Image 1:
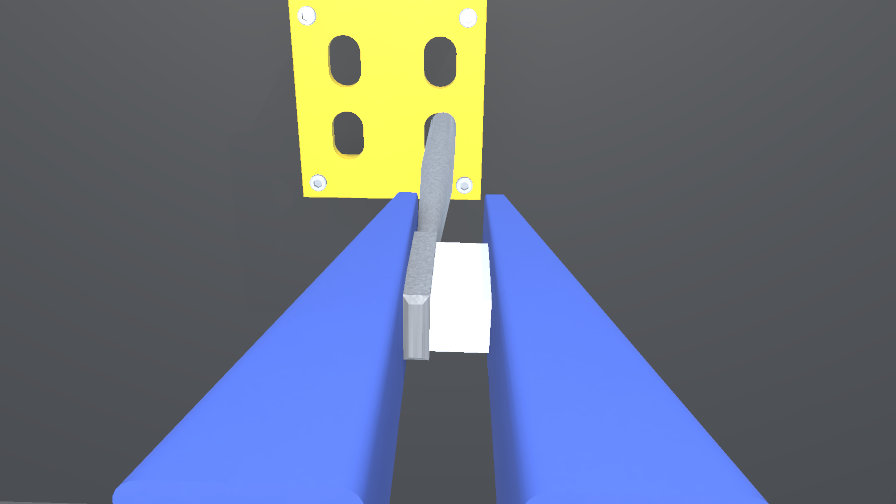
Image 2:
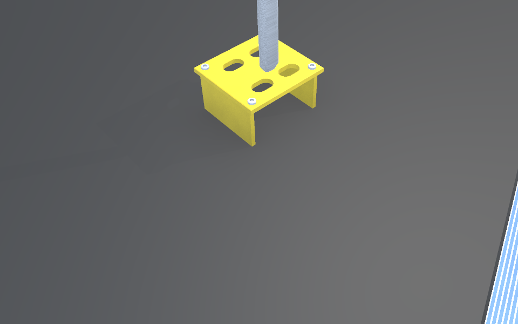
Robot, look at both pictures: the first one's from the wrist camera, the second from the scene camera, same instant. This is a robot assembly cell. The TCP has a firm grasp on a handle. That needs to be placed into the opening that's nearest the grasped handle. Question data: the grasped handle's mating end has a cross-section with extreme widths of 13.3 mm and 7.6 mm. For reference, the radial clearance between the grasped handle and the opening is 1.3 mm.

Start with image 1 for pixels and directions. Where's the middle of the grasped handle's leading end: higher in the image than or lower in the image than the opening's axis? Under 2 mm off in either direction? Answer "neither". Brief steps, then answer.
Leading end at (443, 131), opening at (439, 137)
Gap along the axis ≈ 11.2 mm
Pushed straight in, it lands at (444, 122)
Its miss has a component of 15.2 px toward the top of the picture
Scale that way ≈ 3.09 px/mm
Offset = 15.2 / 3.09 = 4.9 mm
Final answer: higher
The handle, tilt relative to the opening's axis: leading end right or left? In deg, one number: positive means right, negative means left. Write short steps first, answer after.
Leading end at (443, 131)
50 mm back along its center line: (436, 183)
If it were straight, that would be at (438, 183)
The difference has a component of 1.9 px left
At about 4.22 px/mm, that's 1.9 / 4.22 = 0.5 mm
Its back end leans asin(0.5 / 50) = 1° that way, so its leading end points right
Final answer: +1
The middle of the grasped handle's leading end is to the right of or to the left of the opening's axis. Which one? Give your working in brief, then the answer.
Leading end at (443, 131), opening at (439, 137)
Gap along the axis ≈ 11.2 mm
Pushed straight in, it lands at (444, 122)
Its miss has a component of 4.9 px right
Scale that way ≈ 3.13 px/mm
Offset = 4.9 / 3.13 = 1.6 mm
Final answer: right
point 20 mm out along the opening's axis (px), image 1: (437, 154)
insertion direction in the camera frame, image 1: [0.02, -0.41, 0.91]
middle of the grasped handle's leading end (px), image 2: (269, 68)
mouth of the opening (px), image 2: (262, 85)
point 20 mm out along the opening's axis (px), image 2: (261, 59)
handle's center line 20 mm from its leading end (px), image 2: (268, 41)
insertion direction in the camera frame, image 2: [0.02, 0.69, 0.72]
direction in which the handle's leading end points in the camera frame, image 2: [0.03, 0.70, 0.72]
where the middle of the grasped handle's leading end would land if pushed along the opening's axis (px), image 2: (269, 83)
